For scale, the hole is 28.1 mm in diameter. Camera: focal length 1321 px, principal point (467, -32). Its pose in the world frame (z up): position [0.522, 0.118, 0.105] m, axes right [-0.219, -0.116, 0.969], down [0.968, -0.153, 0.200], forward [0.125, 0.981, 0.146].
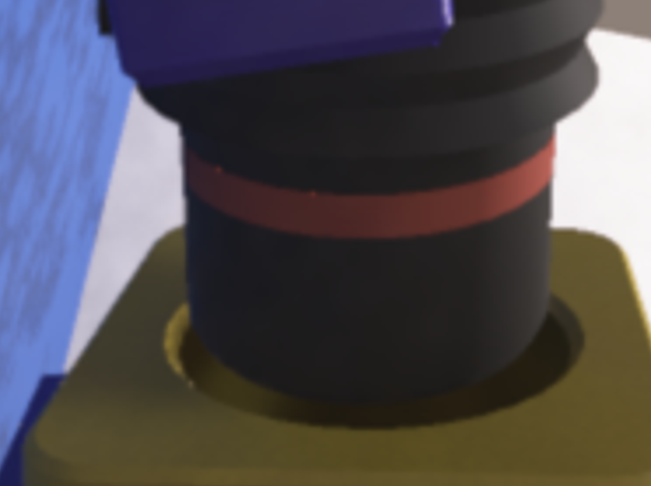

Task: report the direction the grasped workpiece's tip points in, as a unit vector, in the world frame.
[0.97, 0.12, 0.21]
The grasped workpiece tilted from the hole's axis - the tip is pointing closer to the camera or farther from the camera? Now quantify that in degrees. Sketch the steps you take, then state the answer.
Tip at (370, 304)
10 mm back along its center line: (370, 177)
If it were straight, that would be at (371, 171)
The difference has a component of 5.3 px closer to the camera
At about 4.33 px/mm, that's 5.3 / 4.33 = 1.2 mm
Its tail end leans asin(1.2 / 10) = 7° that way, so its tip points farther from the camera
Answer: 7° farther
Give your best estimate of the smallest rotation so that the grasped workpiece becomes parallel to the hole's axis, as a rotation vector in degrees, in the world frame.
[1, 1, -7]
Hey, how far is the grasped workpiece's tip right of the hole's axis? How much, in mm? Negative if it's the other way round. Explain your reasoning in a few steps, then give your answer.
Tip at (370, 304), hole at (376, 327)
Gap along the axis ≈ 1.7 mm
Pushed straight in, it lands at (369, 326)
Its miss has a component of 6.9 px left
Scale that way ≈ 13.83 px/mm
Offset = 6.9 / 13.83 = 0.5 mm
Answer: -0.5
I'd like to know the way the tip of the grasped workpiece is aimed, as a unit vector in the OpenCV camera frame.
[-0.02, 0.96, 0.27]
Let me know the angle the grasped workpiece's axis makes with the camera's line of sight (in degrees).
60
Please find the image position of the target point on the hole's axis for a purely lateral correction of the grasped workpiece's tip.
(376, 305)
